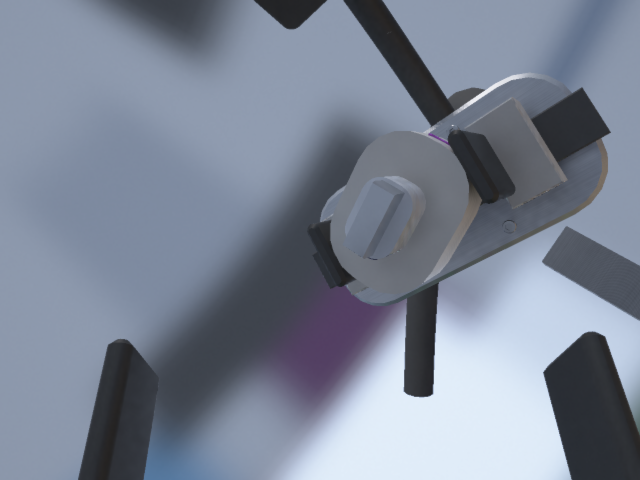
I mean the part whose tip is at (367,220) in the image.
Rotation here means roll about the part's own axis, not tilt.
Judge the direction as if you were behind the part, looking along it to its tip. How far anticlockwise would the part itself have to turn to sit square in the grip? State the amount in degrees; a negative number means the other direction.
30.6
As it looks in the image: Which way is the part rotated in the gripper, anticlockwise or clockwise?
Anticlockwise
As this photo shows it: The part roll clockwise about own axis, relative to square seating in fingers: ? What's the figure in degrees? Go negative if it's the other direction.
-30.6
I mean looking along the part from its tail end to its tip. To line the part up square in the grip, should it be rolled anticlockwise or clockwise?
Anticlockwise
